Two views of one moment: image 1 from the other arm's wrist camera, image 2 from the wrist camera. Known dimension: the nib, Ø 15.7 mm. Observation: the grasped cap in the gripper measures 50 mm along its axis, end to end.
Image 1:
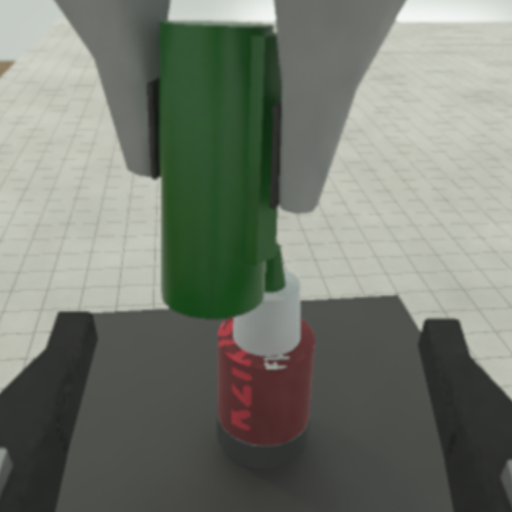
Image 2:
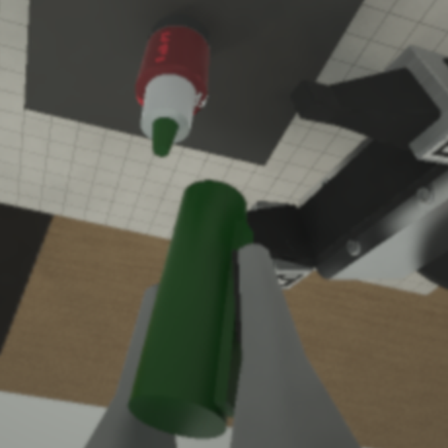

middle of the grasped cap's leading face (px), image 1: (212, 295)
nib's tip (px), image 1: (270, 246)
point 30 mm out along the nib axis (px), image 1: (275, 115)
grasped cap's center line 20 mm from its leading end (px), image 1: (214, 192)
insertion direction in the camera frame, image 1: [-0.02, 0.93, 0.38]
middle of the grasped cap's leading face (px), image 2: (214, 201)
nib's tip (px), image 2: (161, 151)
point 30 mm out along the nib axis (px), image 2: (142, 263)
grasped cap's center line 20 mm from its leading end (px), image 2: (202, 267)
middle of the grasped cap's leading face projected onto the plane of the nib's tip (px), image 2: (214, 197)
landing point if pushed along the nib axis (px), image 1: (212, 301)

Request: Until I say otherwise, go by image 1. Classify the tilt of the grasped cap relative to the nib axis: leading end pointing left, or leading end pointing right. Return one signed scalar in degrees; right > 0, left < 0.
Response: -0.3

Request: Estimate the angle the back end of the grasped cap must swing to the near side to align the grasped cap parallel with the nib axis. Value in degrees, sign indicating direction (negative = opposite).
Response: 7.6

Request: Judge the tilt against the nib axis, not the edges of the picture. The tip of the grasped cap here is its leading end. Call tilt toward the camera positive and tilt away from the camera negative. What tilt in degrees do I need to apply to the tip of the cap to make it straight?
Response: -7.6°

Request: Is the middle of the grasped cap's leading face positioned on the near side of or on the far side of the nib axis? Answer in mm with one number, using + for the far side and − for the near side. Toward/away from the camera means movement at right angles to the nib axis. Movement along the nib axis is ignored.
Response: -21.1

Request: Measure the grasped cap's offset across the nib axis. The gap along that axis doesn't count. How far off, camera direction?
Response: 21.1 mm too close to the camera.
